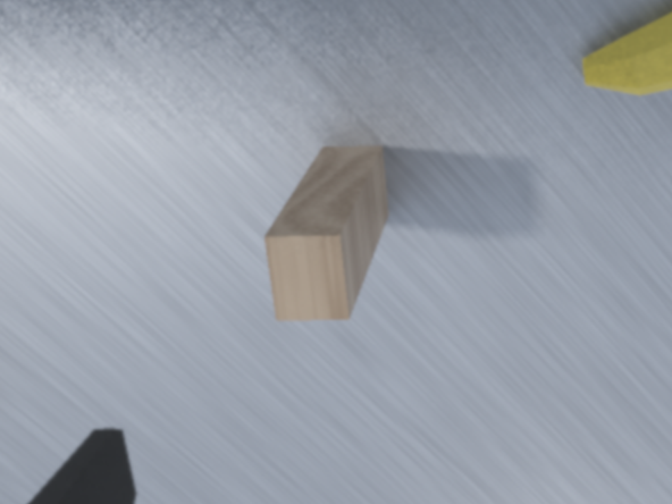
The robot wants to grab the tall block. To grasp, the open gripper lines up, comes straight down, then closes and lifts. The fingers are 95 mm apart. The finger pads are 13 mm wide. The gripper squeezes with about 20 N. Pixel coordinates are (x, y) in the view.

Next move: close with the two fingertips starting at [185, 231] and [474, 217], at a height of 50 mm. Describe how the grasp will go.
It's held firmly, and lifts cleanly.
